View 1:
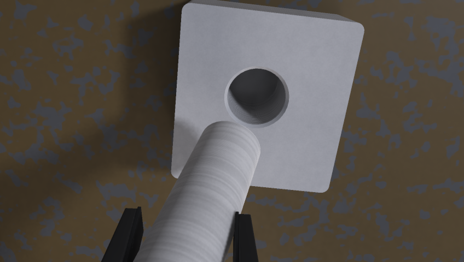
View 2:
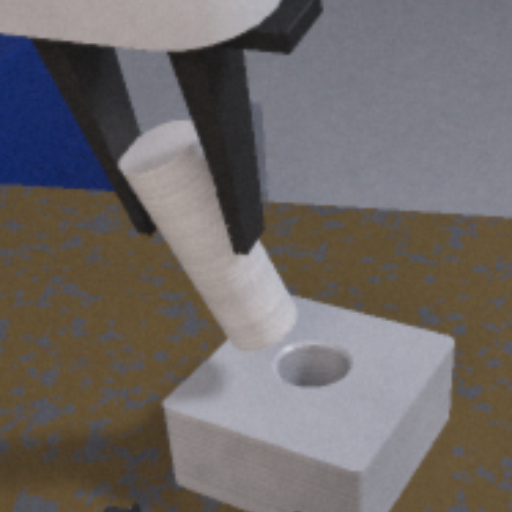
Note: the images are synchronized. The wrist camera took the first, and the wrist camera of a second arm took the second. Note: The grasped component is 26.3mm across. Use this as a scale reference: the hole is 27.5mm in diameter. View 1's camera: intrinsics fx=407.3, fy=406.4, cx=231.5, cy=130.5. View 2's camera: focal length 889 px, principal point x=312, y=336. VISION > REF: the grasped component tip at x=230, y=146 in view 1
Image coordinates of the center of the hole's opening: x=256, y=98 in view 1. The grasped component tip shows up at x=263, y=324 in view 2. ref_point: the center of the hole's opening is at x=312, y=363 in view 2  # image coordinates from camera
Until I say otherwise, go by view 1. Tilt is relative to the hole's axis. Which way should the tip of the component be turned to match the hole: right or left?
Left

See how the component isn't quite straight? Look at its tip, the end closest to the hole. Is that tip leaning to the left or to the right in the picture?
Right

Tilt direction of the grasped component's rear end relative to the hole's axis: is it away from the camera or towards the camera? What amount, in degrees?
Away, 14°

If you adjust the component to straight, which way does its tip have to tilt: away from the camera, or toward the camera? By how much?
Away from the camera, 14 degrees

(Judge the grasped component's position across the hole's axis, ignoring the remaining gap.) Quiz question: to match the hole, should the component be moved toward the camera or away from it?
Toward it

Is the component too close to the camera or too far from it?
Too far

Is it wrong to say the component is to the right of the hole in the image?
Yes

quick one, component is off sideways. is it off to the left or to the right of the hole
to the left
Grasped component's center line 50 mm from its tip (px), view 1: x=190, y=238
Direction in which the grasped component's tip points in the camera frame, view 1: [0.26, -0.58, 0.77]
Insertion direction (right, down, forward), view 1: [0.00, -0.36, 0.93]
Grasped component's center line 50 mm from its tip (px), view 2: x=199, y=217
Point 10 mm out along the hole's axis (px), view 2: x=311, y=341
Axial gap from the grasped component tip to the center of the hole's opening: 2.39 cm
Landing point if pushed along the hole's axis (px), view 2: x=267, y=377
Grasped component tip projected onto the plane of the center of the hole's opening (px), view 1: x=230, y=126
